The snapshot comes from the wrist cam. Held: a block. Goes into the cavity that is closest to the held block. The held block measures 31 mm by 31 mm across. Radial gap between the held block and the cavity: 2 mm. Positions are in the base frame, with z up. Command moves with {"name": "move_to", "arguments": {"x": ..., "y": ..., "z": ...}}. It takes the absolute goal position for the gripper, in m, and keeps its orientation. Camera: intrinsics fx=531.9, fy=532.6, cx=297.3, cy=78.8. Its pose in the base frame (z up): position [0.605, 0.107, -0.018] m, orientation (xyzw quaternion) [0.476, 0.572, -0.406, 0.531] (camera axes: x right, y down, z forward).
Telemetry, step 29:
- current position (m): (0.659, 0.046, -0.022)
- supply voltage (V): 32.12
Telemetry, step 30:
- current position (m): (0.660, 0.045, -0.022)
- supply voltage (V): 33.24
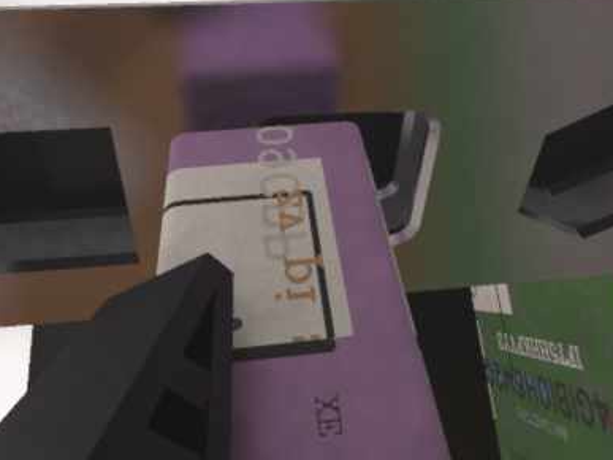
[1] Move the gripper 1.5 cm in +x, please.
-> {"name": "move_to", "arguments": {"x": 0.675, "y": 0.045, "z": -0.022}}
